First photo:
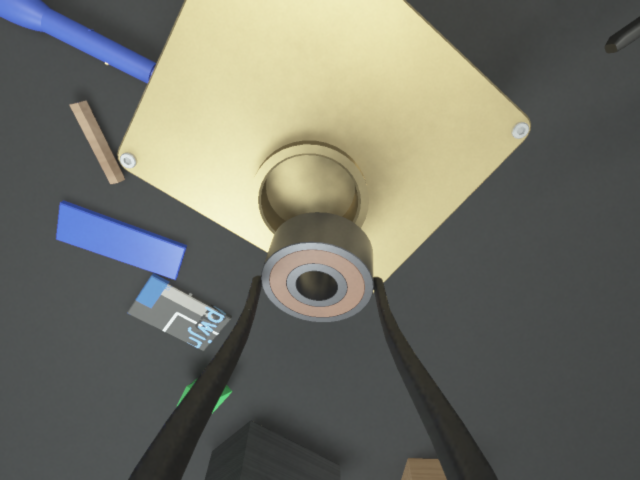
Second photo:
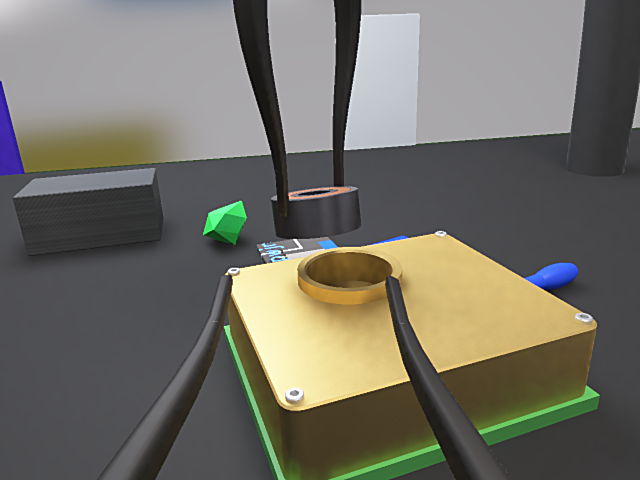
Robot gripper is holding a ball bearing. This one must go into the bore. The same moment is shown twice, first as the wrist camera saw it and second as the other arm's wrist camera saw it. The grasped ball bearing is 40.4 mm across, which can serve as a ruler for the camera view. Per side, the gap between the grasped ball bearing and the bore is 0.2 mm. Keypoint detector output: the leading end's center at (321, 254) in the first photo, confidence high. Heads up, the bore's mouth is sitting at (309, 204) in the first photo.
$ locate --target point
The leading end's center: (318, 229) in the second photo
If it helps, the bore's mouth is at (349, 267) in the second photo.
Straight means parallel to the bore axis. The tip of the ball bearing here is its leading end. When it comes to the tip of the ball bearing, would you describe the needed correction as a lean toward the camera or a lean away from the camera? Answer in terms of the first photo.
Away

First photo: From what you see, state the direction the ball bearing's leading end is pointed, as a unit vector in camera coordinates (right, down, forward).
[0.10, -0.63, 0.77]

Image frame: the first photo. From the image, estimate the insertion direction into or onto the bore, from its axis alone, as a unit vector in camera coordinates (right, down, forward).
[0.00, -0.50, 0.86]

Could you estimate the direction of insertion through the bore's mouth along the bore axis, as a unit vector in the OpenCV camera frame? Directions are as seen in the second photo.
[0.04, 0.93, 0.36]

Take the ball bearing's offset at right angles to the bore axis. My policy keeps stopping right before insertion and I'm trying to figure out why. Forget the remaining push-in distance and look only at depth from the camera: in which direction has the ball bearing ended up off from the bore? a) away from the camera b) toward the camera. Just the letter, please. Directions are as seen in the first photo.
a

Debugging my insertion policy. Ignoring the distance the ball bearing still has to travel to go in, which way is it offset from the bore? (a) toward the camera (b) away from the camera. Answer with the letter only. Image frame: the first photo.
b

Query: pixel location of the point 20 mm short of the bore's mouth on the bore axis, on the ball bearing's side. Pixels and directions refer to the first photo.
(308, 225)

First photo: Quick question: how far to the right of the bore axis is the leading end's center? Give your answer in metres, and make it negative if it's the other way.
0.0055

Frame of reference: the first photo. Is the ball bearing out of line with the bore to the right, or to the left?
right

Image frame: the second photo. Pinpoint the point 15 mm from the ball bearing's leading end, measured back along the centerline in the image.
(314, 197)

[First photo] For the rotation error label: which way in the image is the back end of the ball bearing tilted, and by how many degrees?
Left, 5°

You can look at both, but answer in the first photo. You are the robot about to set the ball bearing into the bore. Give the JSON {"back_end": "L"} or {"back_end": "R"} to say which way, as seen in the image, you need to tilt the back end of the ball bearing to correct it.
{"back_end": "R"}

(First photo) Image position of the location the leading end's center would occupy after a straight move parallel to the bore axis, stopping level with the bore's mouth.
(321, 232)

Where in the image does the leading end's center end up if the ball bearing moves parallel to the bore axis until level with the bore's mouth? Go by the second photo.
(319, 265)

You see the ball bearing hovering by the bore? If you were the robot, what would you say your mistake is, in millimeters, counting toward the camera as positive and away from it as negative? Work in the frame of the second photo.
-3.2 mm

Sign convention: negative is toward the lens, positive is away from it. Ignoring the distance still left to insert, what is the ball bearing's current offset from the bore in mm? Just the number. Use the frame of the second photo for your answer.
3.2
